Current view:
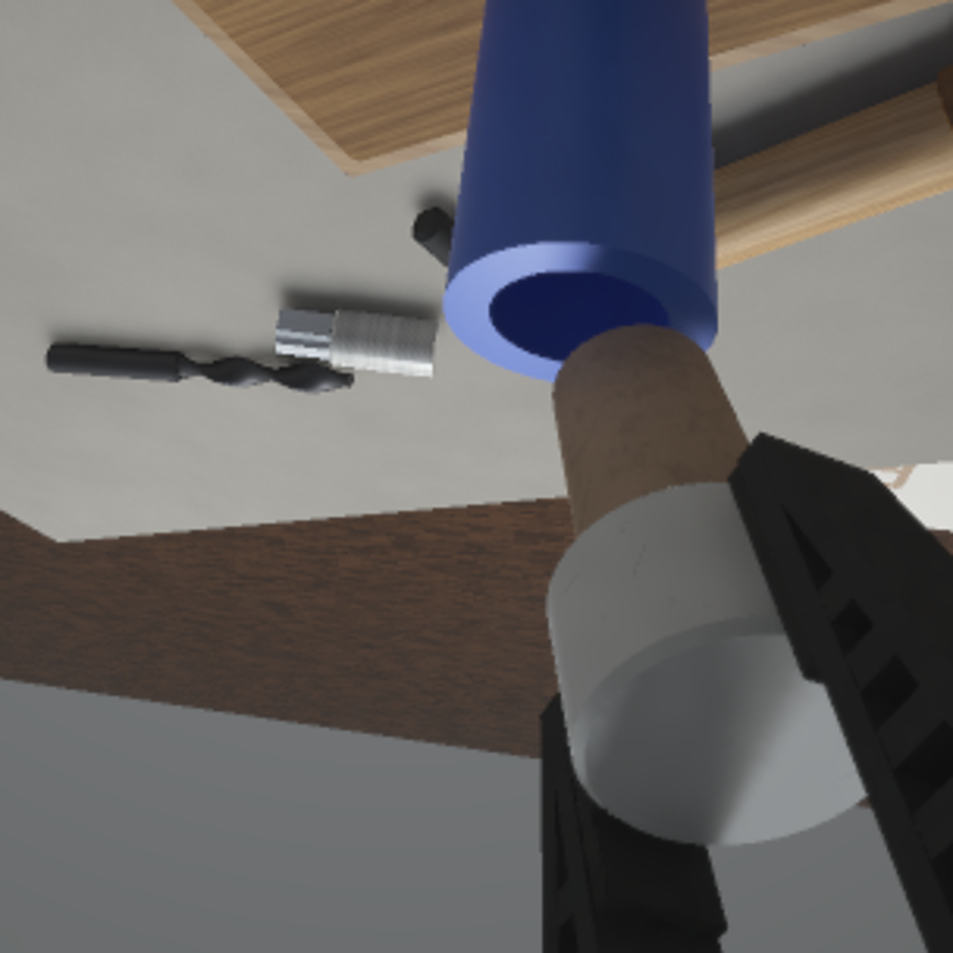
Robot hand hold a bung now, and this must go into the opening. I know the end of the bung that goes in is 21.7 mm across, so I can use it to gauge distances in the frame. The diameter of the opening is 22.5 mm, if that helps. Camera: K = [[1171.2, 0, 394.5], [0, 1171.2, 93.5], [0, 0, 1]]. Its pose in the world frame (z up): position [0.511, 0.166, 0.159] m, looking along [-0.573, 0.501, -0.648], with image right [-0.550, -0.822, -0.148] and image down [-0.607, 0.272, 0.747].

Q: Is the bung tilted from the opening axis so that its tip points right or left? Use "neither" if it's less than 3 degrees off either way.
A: Left
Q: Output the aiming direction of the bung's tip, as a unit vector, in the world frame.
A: [-0.23, 0.35, -0.91]
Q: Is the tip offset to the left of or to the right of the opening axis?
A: Right
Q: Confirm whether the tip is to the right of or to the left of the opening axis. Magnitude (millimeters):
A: Right, 7 mm
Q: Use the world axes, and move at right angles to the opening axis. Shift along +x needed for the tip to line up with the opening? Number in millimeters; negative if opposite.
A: 7
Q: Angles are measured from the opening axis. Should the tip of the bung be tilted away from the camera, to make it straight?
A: No
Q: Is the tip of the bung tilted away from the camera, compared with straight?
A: Yes
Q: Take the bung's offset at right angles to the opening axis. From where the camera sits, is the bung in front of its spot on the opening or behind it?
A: behind
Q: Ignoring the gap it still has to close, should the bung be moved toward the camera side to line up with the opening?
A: Yes
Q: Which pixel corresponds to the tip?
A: (633, 390)
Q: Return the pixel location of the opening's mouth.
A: (577, 320)
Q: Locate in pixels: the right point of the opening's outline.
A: (669, 326)
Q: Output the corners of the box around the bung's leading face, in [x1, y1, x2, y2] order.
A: [552, 325, 714, 452]
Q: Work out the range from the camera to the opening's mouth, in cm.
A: 15.2 cm
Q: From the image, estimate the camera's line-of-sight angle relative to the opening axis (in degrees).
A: 59 degrees
